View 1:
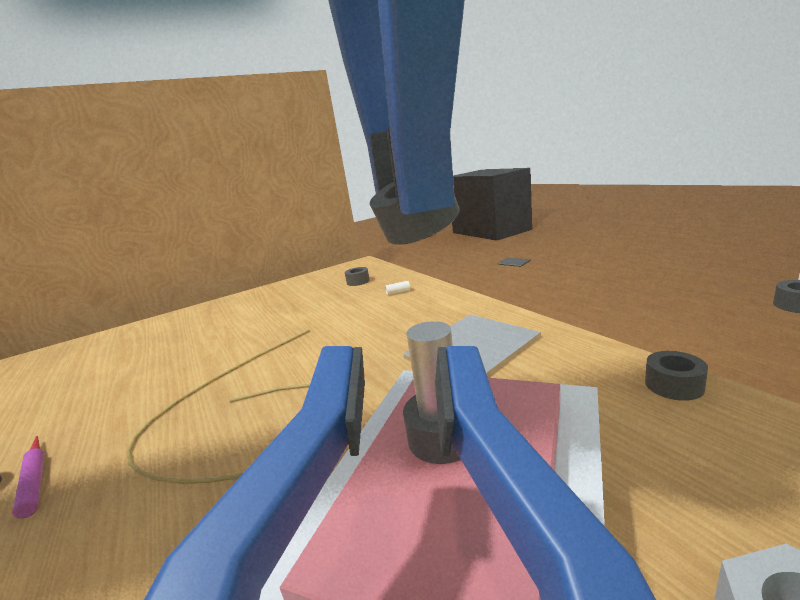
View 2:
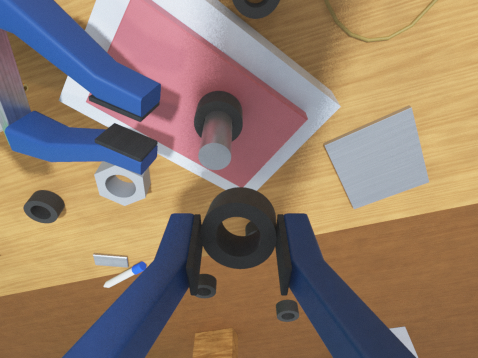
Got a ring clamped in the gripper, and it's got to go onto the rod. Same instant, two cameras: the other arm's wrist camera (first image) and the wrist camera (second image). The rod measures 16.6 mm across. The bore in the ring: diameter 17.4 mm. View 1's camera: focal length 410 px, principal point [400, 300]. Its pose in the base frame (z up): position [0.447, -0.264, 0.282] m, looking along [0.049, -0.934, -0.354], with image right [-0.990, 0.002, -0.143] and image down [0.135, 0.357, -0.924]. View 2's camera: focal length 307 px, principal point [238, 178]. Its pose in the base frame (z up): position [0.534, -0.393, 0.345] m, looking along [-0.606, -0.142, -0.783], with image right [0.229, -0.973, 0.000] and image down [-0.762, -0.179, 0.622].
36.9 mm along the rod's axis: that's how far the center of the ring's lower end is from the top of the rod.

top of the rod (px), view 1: [428, 330]
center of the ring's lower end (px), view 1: [422, 223]
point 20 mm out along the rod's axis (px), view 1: [421, 279]
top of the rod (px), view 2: [214, 156]
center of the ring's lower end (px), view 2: [241, 218]
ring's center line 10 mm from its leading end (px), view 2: [239, 230]
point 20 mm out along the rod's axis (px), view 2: [212, 181]
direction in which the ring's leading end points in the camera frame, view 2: [0.10, -0.36, 0.93]
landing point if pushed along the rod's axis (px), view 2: [241, 167]
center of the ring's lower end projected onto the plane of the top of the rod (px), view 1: [433, 314]
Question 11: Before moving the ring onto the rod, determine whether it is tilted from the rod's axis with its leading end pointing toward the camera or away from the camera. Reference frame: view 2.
away
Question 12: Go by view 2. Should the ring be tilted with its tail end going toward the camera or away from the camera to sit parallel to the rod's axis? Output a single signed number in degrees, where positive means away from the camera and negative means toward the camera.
17
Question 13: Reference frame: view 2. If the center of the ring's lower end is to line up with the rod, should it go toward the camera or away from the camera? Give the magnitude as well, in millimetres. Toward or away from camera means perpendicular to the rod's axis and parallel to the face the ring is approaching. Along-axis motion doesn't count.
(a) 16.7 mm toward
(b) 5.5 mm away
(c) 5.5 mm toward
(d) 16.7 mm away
c
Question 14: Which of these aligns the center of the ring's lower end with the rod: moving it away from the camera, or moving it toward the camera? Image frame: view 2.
toward
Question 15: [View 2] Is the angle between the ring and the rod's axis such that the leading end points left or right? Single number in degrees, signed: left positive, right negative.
-7
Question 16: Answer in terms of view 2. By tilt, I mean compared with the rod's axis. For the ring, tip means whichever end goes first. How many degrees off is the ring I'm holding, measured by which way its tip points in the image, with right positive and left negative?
7°
